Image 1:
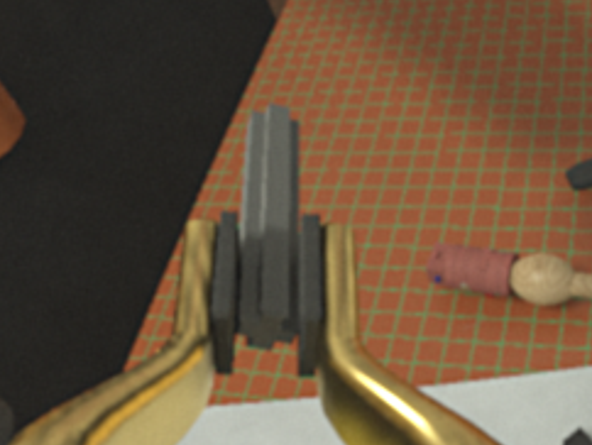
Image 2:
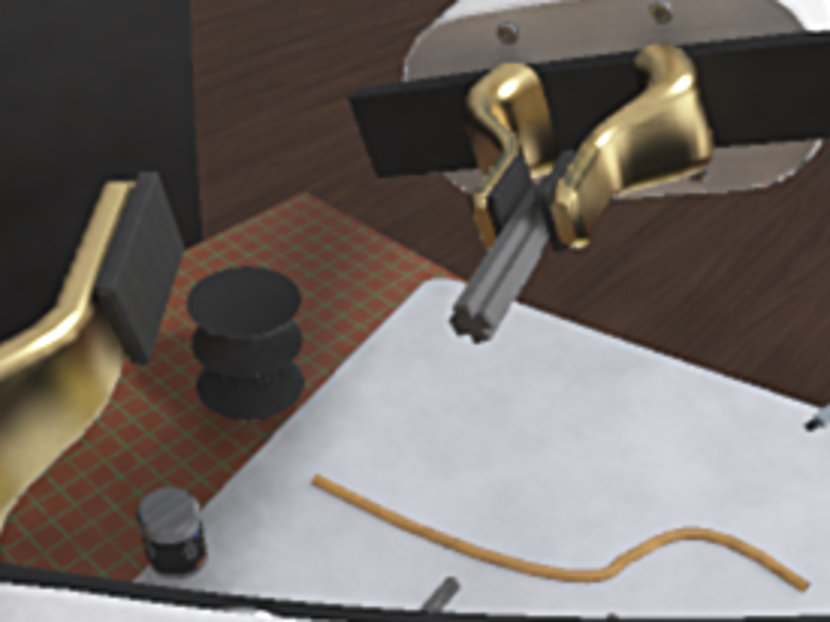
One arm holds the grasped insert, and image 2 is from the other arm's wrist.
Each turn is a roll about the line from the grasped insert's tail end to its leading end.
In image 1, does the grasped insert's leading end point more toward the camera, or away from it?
Away
